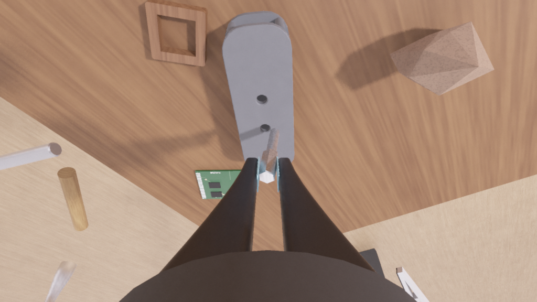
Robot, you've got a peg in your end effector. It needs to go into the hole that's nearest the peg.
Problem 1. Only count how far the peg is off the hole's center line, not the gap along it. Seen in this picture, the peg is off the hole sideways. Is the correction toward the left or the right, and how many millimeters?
Toward the left, 6.4 mm
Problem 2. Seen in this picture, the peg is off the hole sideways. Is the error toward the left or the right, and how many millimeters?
Toward the right, 6.4 mm
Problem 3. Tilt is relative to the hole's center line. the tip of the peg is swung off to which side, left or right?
right
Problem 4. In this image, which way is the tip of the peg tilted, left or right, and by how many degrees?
Right, 8.5 degrees
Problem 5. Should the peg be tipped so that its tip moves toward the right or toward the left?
Its tip should move toward the left.
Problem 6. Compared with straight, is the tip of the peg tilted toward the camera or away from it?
The tip is tilted 3.9° away from the camera.
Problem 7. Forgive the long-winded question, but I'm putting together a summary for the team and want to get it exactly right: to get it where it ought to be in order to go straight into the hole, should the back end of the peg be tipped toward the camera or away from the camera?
Away
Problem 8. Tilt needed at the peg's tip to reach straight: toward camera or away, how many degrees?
Toward, 3.9°
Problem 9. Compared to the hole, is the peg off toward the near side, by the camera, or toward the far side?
Toward the near side, 3.9 mm.
